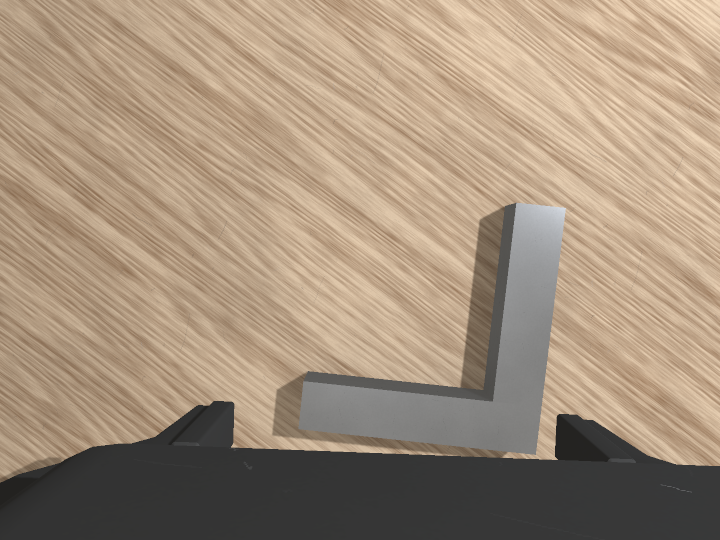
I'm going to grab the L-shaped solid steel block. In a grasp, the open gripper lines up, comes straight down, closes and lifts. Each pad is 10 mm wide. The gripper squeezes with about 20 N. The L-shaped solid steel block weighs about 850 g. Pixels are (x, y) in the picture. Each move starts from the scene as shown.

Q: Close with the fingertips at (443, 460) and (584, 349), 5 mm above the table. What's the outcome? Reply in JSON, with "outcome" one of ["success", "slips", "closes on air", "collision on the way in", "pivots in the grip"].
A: {"outcome": "slips"}

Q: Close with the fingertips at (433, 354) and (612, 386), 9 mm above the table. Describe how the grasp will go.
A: It's held firmly, and lifts cleanly.
